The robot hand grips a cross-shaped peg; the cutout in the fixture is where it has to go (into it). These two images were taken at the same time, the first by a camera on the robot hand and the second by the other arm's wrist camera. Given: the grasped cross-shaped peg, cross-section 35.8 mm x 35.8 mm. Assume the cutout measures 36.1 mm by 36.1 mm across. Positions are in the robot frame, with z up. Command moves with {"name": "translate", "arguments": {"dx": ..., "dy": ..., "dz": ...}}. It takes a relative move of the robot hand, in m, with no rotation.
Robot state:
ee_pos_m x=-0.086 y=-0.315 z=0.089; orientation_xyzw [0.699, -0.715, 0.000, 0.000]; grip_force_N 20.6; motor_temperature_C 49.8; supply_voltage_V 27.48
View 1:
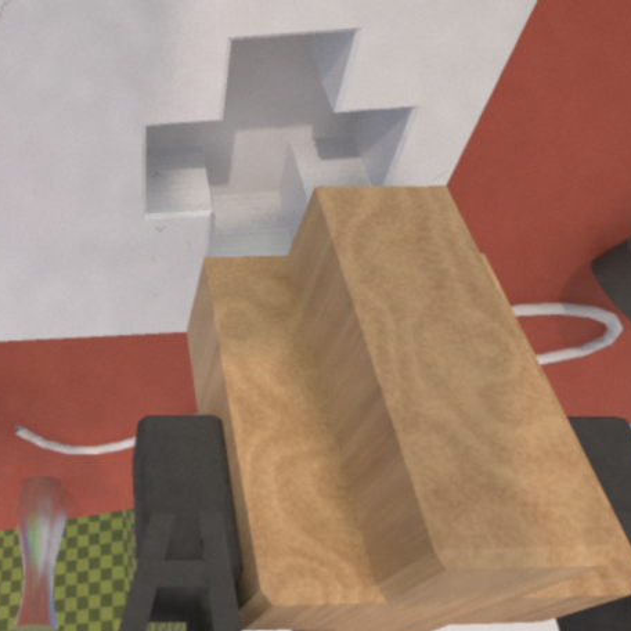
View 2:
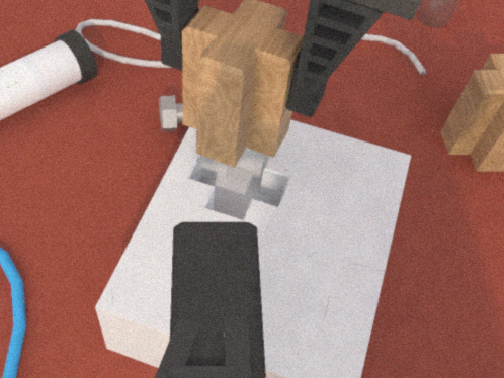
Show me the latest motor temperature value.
49.8 C
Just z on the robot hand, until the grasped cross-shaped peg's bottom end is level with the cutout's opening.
{"name": "translate", "arguments": {"dx": 0.000, "dy": 0.000, "dz": -0.019}}
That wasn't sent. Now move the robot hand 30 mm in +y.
{"name": "translate", "arguments": {"dx": 0.000, "dy": 0.030, "dz": 0.000}}
